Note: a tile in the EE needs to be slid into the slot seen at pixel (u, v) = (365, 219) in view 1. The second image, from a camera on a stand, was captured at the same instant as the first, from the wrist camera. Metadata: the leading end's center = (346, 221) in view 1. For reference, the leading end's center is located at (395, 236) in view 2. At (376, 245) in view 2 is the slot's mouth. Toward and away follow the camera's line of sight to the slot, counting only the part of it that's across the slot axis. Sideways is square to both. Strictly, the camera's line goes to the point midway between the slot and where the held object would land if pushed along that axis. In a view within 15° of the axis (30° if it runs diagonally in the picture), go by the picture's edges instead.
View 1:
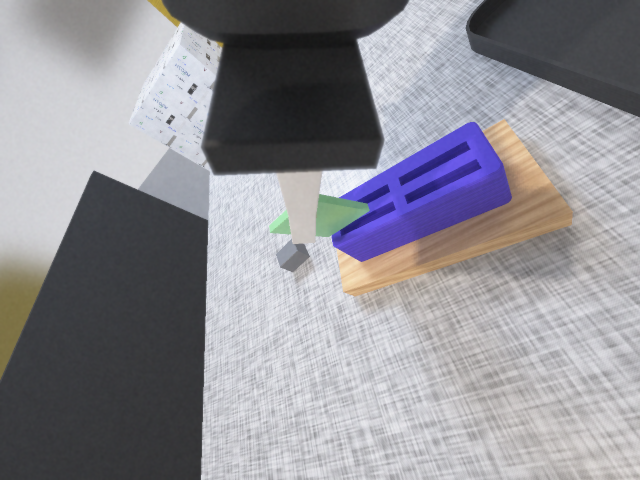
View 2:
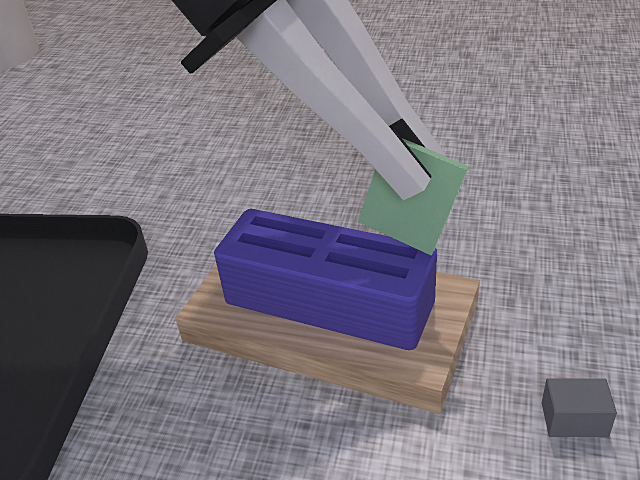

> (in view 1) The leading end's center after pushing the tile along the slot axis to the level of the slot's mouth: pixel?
(353, 226)
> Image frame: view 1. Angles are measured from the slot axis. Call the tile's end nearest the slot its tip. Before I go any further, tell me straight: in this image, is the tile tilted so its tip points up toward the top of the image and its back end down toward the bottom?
Yes
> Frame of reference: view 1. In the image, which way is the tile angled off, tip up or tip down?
Tip up
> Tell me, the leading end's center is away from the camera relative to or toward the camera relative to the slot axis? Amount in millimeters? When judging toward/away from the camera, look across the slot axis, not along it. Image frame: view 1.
away, 4.8 mm
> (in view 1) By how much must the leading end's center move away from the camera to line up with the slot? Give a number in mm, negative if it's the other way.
-4.8
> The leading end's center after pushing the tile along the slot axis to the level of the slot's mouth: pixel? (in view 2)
(395, 249)
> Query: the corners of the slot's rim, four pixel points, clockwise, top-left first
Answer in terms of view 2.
(340, 233), (418, 249), (414, 258), (335, 242)
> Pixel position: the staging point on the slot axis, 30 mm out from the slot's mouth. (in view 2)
(374, 197)
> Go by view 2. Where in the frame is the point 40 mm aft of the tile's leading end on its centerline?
(422, 164)
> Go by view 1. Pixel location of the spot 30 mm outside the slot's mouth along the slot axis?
(339, 198)
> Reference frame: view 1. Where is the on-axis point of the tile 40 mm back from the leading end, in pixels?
(297, 215)
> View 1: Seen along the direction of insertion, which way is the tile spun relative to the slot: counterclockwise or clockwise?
It's spun clockwise.
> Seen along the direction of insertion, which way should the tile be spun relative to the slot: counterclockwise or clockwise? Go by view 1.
It should be spun counterclockwise.
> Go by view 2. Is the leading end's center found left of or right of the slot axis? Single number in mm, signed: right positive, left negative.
9.4
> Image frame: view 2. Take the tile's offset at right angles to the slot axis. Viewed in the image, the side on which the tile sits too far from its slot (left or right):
Right
